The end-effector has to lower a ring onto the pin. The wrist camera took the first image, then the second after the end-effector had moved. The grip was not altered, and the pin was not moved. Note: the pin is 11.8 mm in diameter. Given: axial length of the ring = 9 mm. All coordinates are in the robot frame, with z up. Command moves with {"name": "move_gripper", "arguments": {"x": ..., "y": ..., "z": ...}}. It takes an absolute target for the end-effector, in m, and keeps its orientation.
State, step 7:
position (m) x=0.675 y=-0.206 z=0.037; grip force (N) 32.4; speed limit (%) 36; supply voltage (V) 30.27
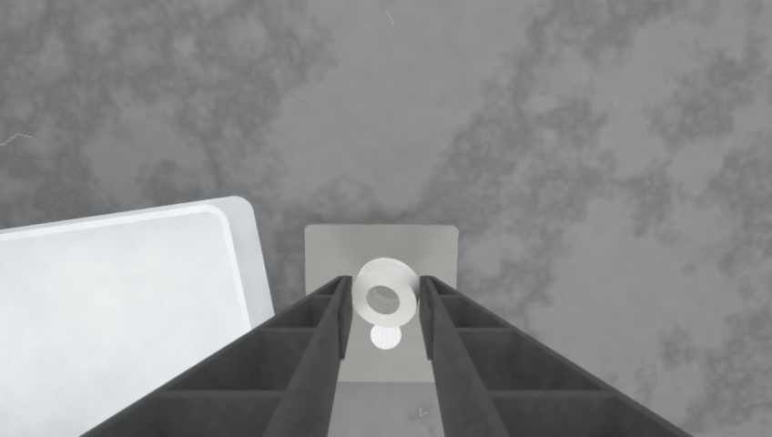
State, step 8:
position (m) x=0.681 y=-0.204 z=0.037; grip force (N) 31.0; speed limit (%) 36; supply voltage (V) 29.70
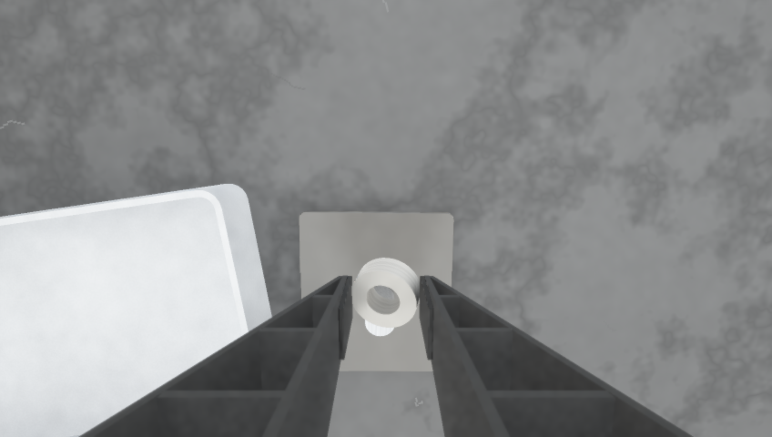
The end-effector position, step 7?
x=0.675 y=-0.206 z=0.037
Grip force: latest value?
31.0 N
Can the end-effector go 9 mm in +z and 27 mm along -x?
{"name": "move_gripper", "arguments": {"x": 0.654, "y": -0.204, "z": 0.046}}
